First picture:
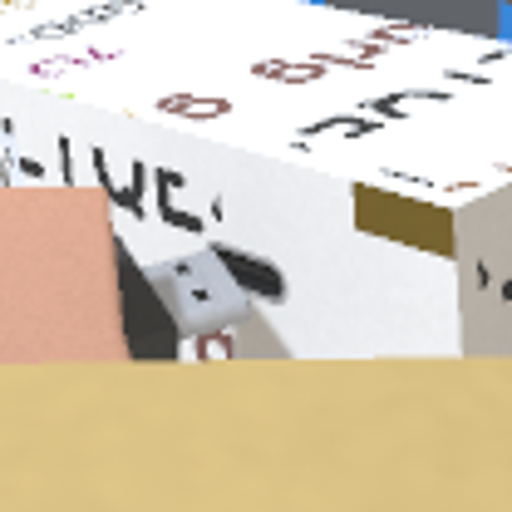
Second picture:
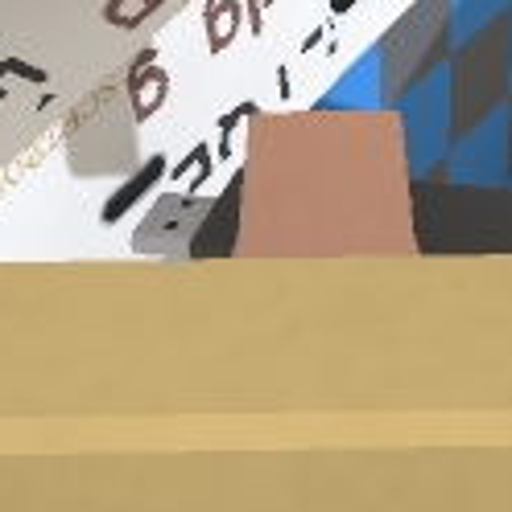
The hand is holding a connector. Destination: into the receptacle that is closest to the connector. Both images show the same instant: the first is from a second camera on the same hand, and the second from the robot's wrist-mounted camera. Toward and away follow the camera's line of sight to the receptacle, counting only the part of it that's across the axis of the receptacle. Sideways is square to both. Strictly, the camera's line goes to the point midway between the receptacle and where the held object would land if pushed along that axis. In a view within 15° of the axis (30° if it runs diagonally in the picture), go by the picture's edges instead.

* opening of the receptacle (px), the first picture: (245, 272)
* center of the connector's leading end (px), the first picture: (231, 284)
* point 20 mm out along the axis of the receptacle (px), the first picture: (48, 361)
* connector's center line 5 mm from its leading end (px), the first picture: (172, 300)
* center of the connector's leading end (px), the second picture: (147, 222)
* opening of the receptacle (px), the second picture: (134, 188)
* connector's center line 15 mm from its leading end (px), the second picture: (300, 238)
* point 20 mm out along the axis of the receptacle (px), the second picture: (302, 269)
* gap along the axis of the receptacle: 3 mm
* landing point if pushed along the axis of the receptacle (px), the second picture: (121, 208)
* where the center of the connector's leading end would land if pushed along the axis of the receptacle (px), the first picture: (263, 269)
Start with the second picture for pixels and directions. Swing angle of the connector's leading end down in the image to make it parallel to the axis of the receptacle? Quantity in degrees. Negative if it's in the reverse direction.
-18.3
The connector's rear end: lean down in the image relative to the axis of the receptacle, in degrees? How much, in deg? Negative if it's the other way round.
-18.3
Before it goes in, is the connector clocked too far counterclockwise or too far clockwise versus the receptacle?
clockwise
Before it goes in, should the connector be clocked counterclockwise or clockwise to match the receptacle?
counterclockwise
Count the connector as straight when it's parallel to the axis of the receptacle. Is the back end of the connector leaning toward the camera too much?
No
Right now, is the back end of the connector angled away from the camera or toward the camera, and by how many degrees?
Away from the camera, 9.3 degrees
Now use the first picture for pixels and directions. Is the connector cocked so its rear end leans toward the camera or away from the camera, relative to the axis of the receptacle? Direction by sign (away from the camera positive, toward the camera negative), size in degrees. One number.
18.7
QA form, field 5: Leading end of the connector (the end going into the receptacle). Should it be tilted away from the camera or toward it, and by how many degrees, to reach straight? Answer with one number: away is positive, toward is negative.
18.7°
